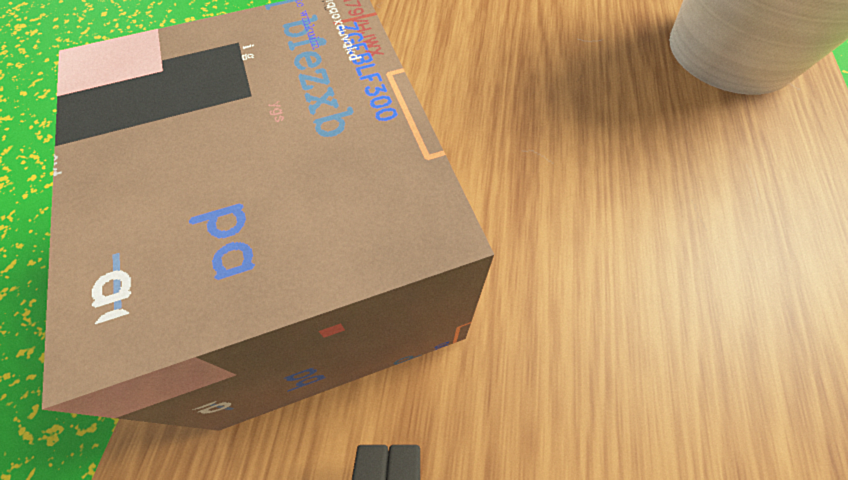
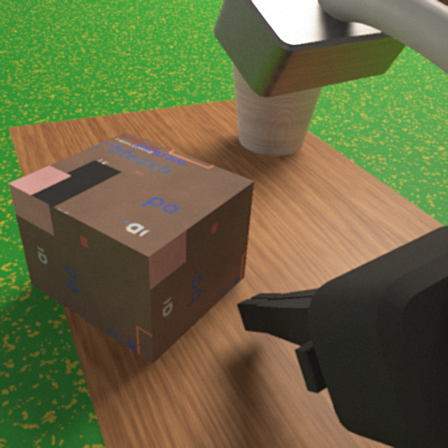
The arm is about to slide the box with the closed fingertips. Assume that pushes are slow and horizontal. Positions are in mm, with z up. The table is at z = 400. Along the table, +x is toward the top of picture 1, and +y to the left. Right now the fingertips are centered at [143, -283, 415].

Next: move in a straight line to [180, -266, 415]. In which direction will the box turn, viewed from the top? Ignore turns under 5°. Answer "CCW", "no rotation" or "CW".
no rotation
